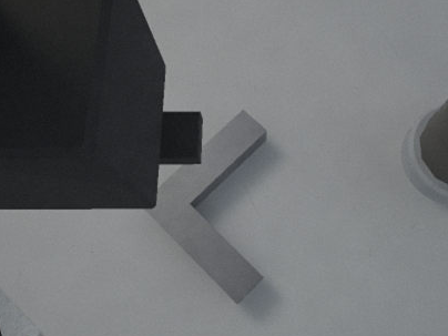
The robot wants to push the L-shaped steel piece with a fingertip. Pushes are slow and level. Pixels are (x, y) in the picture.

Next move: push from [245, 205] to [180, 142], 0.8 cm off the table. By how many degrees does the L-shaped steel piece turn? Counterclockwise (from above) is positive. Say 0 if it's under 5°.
29
